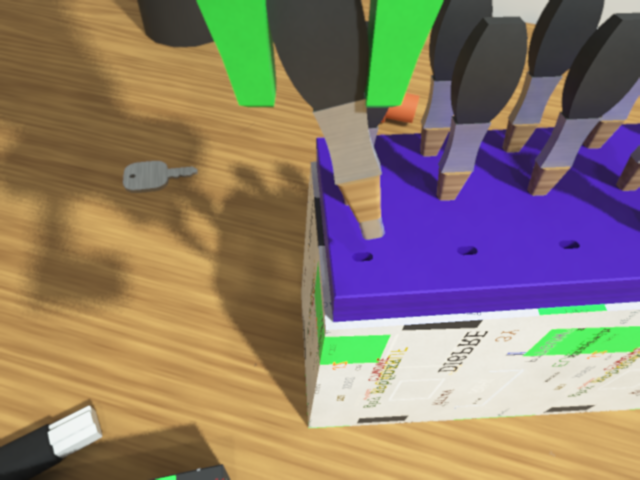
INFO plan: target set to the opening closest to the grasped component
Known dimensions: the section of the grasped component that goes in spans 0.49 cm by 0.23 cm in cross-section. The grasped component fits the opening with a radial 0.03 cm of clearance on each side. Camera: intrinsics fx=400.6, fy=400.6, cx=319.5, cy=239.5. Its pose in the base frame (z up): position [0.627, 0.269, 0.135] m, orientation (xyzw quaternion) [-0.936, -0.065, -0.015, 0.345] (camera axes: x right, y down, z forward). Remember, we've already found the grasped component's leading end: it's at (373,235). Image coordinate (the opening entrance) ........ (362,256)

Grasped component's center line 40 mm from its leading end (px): (325,50)
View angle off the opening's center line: 38°
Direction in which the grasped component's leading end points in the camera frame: [0.27, 0.68, 0.68]
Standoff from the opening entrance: 16.1 mm
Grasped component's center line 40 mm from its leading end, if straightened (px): (402,50)
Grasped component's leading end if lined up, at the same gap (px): (368,213)
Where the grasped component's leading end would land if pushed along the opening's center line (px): (367,277)
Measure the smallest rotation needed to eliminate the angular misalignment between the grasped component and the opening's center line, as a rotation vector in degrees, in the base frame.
[3, 16, 0]
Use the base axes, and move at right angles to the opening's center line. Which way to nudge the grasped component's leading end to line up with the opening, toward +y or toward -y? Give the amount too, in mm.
+y, 6.3 mm
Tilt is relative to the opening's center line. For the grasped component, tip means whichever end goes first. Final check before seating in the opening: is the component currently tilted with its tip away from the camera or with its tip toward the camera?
It is tilted with its tip 2° toward the camera.
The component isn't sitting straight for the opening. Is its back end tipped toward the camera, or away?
Away
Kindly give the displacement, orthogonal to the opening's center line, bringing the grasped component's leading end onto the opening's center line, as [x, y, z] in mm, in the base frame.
[-1.4, 6.3, 0.0]
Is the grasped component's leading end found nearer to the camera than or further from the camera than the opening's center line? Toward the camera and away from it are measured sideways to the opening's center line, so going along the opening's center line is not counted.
Nearer
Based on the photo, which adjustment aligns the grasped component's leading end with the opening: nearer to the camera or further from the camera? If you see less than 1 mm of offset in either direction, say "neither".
Further
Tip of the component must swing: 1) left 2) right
1
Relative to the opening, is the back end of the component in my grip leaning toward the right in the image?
No
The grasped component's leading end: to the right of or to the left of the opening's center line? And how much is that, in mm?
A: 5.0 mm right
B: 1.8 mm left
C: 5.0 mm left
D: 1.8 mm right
D
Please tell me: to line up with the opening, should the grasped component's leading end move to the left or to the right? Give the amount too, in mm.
Left, 1.8 mm
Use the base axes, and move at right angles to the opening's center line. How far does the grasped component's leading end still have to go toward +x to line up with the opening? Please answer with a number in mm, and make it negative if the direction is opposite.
-1.4
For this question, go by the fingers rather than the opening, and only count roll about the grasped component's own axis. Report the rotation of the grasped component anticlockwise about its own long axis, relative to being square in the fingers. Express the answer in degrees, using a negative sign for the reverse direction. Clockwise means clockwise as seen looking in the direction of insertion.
-1
